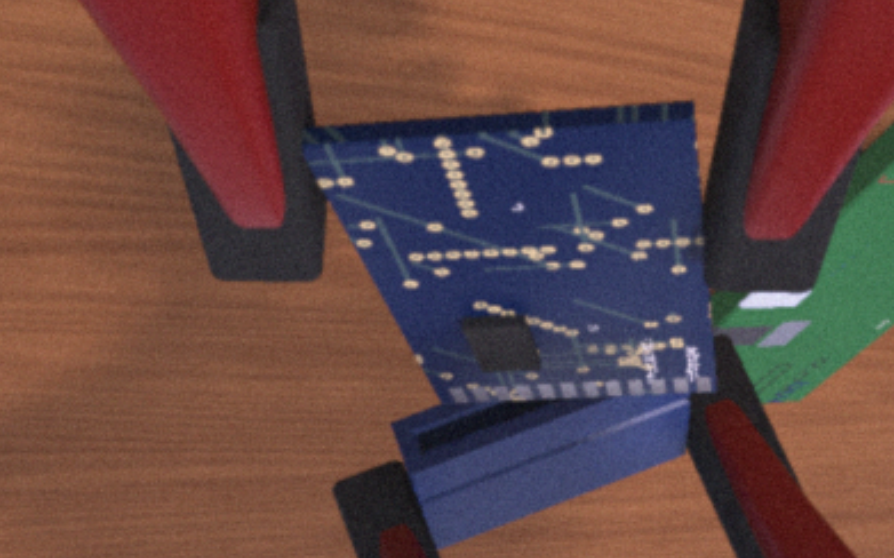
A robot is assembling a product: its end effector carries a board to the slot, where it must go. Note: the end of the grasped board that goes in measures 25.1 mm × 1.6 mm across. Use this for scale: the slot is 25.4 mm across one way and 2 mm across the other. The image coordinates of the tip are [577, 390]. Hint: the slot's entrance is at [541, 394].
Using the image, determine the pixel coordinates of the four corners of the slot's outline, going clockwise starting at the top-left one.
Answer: [415, 432], [658, 339], [666, 356], [422, 450]
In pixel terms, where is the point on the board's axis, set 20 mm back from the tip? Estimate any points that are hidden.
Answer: [549, 301]
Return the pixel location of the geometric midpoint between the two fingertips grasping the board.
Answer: [513, 241]
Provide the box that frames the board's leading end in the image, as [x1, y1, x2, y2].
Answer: [441, 375, 716, 404]
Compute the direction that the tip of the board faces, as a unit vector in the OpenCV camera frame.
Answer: [0.15, 0.22, 0.96]
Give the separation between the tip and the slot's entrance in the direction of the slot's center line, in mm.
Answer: 9.4
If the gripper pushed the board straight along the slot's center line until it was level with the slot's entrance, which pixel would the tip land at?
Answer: [580, 430]
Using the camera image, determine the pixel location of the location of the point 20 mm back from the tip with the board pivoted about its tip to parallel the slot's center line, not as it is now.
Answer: [570, 284]
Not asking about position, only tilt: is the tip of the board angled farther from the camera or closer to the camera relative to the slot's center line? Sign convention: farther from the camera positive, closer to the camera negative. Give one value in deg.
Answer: +4
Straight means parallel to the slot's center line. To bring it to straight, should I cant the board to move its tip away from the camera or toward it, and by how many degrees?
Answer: Tip toward the camera, 4°
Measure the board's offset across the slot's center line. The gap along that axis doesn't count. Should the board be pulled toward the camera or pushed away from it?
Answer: pushed
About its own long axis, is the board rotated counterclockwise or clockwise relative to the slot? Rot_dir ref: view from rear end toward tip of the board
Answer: Clockwise
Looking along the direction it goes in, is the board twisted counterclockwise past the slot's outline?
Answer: No.
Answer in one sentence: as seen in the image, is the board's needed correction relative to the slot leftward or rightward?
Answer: Its needed correction is leftward.
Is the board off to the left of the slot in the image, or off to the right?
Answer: It's off to the right.
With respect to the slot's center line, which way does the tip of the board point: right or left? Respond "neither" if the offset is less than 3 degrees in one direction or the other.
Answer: Right
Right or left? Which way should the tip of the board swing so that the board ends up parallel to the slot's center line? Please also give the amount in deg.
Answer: 5 degrees left
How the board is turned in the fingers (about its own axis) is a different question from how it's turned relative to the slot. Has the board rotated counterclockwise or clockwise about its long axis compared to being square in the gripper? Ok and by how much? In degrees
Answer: 1 degree counterclockwise
